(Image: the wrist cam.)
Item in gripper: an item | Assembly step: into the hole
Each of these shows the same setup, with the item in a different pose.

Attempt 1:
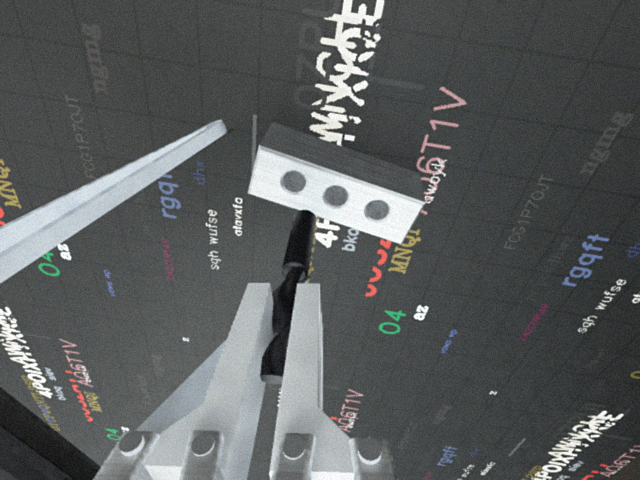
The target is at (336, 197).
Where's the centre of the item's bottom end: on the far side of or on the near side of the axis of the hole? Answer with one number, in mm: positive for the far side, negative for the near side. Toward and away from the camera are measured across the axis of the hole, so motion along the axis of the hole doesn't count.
-0.7
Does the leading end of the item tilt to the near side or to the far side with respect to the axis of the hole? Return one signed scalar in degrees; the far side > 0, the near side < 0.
-3
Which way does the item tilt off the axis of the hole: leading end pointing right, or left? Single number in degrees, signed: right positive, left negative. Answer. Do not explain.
-2

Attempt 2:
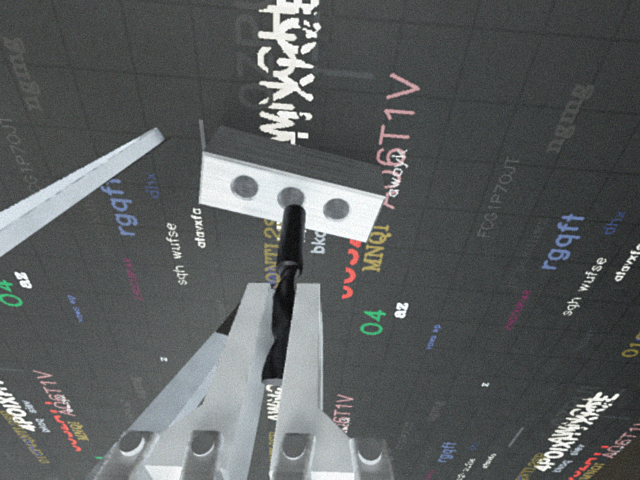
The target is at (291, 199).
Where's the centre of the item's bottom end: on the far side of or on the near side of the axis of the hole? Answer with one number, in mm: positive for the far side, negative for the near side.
-1.5
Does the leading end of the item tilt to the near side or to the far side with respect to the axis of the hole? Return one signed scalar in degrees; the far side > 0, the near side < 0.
-6
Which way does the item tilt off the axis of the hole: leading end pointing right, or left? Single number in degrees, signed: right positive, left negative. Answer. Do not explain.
-3

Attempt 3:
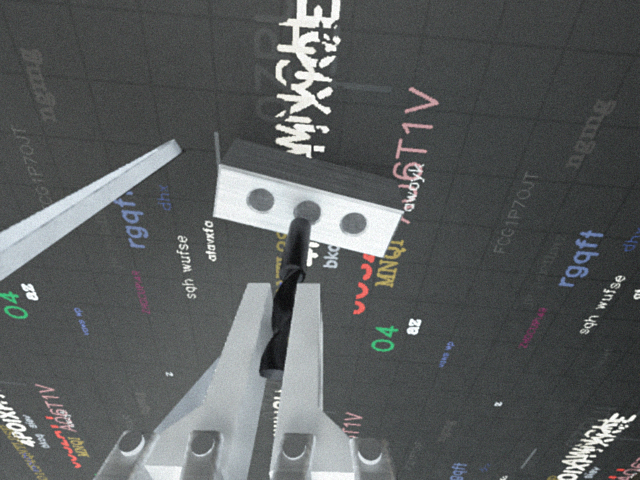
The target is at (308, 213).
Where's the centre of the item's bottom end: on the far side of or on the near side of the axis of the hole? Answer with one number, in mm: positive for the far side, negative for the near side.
3.8
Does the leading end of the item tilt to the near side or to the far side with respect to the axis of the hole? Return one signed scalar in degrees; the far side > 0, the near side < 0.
0
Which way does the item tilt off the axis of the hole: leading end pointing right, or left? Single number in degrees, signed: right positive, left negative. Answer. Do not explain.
0

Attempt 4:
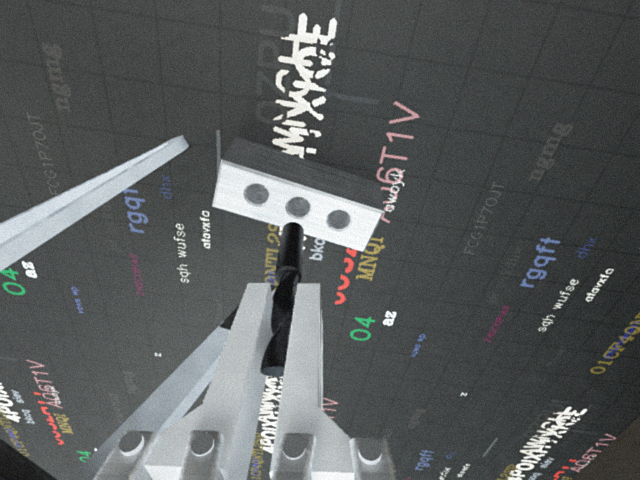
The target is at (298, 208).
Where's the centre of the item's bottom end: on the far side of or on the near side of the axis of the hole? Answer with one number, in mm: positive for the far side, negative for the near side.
-2.5
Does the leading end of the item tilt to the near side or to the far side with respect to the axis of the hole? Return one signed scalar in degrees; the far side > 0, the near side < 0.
3
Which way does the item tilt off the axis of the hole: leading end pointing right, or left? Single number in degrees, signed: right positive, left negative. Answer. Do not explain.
-3
